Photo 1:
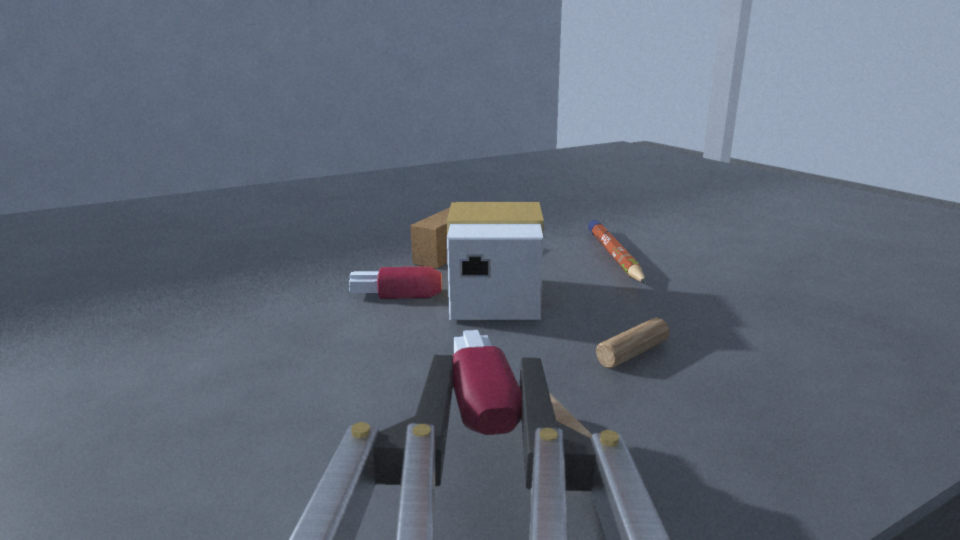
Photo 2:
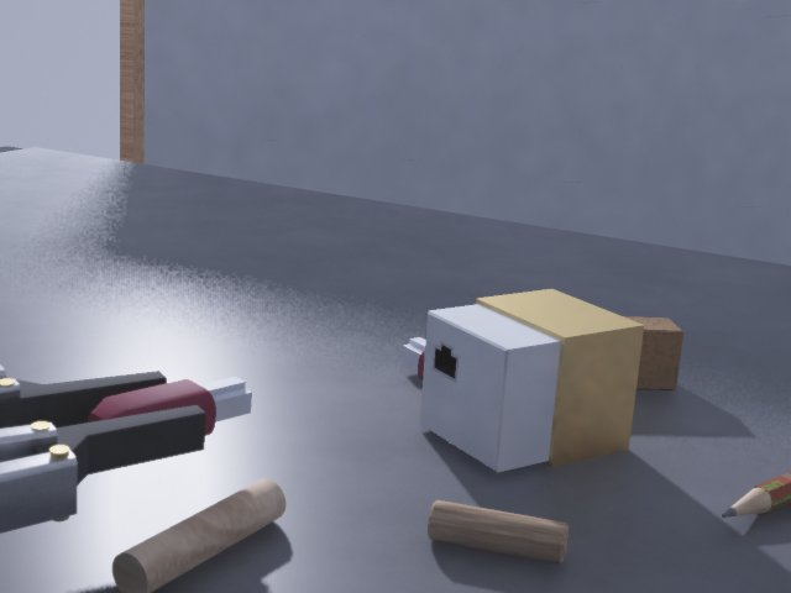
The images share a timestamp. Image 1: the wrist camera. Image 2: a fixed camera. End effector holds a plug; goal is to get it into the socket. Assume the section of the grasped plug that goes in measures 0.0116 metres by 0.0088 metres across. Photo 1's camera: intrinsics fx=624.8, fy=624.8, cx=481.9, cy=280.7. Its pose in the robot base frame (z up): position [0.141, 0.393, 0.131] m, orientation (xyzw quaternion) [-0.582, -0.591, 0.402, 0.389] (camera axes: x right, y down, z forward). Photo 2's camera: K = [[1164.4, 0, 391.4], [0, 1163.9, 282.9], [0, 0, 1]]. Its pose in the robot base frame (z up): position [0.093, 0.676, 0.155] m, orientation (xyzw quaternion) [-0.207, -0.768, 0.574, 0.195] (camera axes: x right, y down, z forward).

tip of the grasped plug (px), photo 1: (470, 344)
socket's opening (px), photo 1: (475, 268)
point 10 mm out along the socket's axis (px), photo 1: (474, 276)
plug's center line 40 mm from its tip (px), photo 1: (492, 406)
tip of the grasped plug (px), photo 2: (240, 396)
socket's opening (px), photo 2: (445, 363)
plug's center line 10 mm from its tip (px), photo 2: (212, 403)
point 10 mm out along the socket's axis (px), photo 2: (420, 367)
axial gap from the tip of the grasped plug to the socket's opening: 75.6 mm
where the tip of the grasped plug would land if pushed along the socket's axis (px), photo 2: (446, 362)
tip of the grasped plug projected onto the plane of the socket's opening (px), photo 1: (476, 267)
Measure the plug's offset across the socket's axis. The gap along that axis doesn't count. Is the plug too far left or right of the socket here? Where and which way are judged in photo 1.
right
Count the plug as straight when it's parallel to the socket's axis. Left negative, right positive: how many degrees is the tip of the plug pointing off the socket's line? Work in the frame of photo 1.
-11°
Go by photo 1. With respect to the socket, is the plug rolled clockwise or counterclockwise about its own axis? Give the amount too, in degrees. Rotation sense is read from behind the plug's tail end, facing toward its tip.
clockwise, 2°
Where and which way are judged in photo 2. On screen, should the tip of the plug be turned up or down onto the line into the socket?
down
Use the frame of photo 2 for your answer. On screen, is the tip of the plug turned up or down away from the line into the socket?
up
